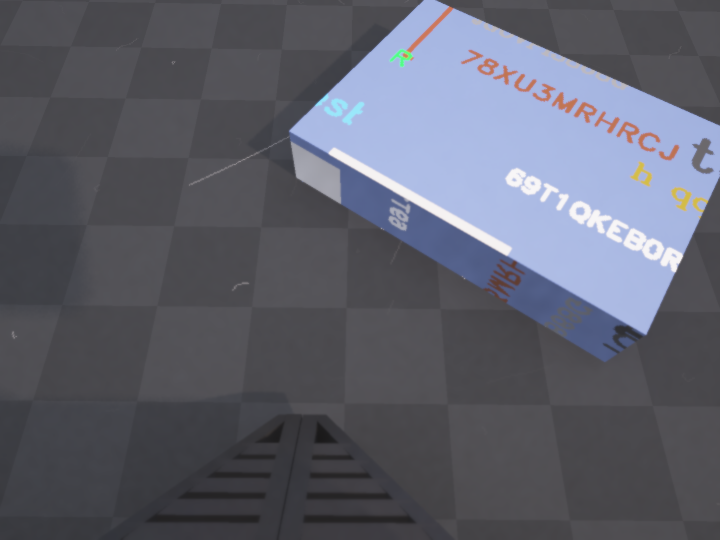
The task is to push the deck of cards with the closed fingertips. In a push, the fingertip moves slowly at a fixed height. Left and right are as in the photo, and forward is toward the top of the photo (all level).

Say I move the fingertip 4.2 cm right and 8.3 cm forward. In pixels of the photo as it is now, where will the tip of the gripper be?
(470, 119)

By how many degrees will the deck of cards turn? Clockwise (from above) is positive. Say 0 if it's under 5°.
22
